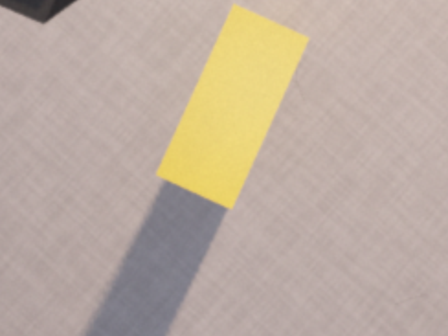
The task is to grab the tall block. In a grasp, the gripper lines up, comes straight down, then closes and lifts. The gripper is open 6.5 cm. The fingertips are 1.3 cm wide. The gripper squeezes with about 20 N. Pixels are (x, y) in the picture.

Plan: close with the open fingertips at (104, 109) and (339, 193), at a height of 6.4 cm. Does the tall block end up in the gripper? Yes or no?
Yes
